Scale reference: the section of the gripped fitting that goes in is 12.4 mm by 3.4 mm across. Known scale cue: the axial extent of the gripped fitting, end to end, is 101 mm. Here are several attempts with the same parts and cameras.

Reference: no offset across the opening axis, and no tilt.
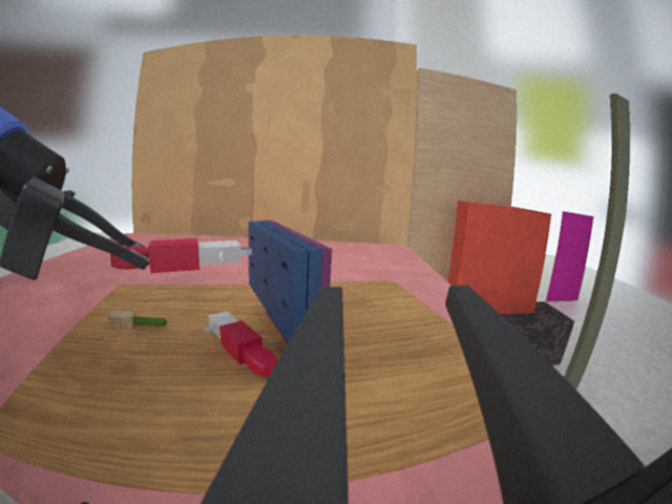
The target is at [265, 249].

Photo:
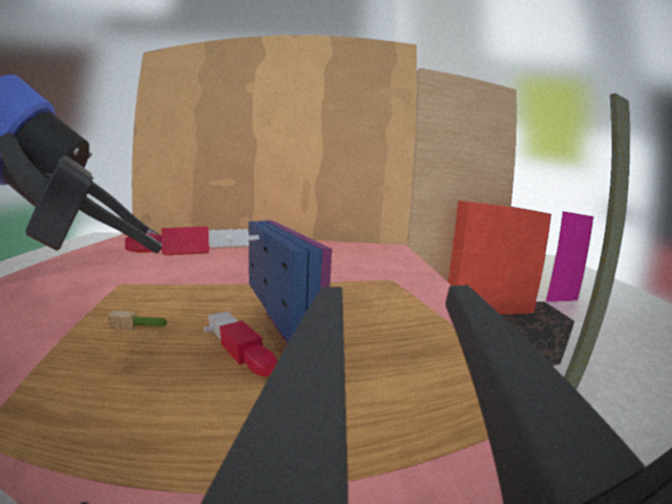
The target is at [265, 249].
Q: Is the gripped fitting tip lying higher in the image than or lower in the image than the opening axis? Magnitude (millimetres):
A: Higher, 8.8 mm
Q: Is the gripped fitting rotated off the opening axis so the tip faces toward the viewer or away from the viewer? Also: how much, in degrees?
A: Toward, 1.5°
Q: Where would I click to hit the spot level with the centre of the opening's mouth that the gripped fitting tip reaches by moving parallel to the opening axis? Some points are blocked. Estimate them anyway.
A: [261, 238]
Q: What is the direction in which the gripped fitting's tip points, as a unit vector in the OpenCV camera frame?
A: [0.90, -0.05, 0.44]
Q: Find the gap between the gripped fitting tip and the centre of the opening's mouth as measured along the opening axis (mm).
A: 2.8 mm

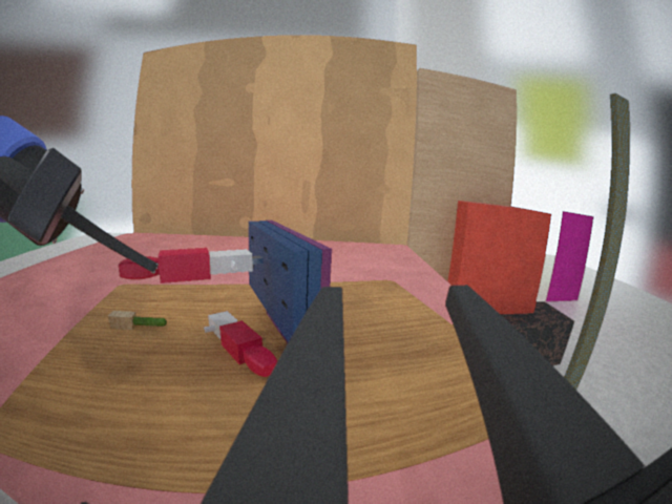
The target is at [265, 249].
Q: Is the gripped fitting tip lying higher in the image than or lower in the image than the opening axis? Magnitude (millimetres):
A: Lower, 6.8 mm
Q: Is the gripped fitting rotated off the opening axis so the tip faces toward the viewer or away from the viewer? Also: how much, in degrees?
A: Away, 0.9°
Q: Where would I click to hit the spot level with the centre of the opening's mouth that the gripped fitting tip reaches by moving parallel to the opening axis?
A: [267, 258]
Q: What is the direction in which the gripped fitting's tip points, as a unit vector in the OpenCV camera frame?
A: [0.88, -0.06, 0.47]
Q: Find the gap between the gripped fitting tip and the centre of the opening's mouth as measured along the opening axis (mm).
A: 4.6 mm

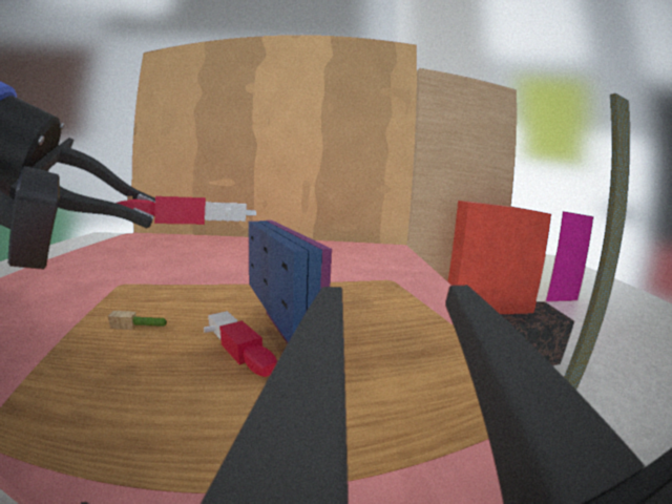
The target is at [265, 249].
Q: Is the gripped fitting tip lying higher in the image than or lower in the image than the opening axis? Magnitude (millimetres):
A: Higher, 27.5 mm
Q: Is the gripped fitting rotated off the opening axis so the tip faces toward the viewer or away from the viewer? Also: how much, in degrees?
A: Away, 3.9°
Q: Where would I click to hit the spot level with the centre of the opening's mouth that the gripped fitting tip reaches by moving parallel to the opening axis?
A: [262, 212]
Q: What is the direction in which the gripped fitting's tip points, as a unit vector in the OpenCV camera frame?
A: [0.85, 0.00, 0.52]
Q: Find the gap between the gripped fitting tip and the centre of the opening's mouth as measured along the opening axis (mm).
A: 6.7 mm

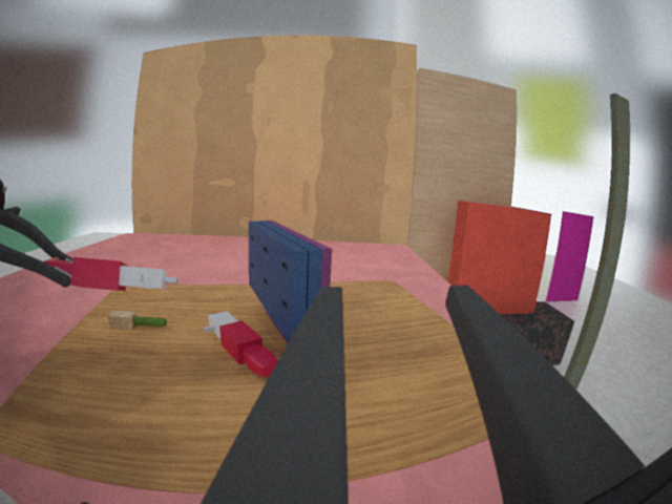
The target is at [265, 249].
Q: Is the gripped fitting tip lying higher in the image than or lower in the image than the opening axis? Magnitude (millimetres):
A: Lower, 17.4 mm
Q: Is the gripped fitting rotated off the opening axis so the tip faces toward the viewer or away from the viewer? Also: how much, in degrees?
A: Toward, 3.0°
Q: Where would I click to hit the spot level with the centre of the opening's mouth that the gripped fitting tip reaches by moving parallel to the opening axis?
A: [271, 273]
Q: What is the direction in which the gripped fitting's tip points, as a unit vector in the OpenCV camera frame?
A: [0.91, 0.07, 0.41]
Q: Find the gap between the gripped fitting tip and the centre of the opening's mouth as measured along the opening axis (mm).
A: 65.6 mm
